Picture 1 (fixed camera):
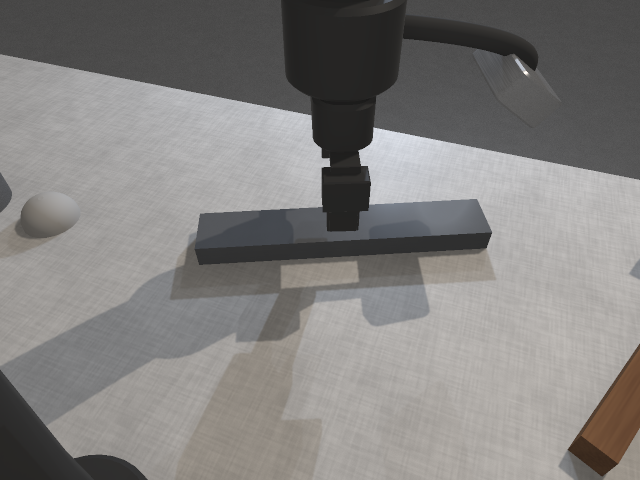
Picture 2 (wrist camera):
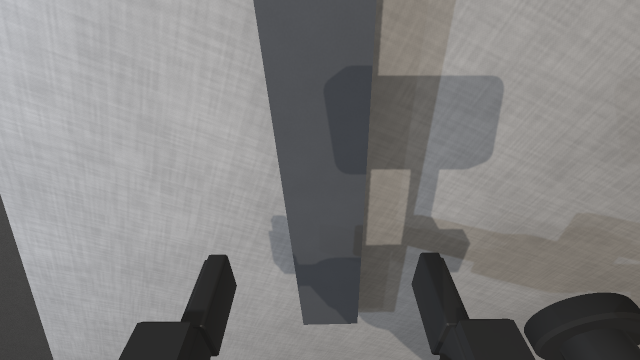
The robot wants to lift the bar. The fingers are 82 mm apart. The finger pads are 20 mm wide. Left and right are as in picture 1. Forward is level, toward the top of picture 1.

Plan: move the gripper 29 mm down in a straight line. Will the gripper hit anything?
No.
